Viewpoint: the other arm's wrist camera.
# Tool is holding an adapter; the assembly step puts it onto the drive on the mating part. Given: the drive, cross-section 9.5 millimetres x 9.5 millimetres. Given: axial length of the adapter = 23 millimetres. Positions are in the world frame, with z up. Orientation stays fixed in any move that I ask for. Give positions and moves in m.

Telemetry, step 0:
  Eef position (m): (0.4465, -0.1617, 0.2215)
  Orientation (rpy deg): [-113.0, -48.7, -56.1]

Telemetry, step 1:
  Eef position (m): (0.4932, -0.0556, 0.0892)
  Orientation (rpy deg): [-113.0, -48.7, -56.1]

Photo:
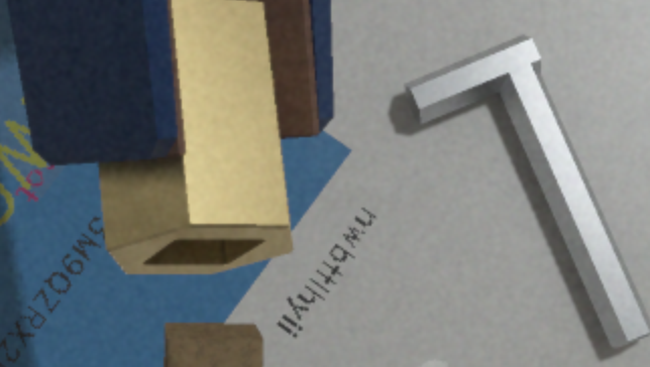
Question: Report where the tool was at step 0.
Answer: (0.4465, -0.1617, 0.2215)
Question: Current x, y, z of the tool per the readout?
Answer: (0.4932, -0.0556, 0.0892)
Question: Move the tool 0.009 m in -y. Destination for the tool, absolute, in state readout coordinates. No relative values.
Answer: (0.4932, -0.0646, 0.0892)
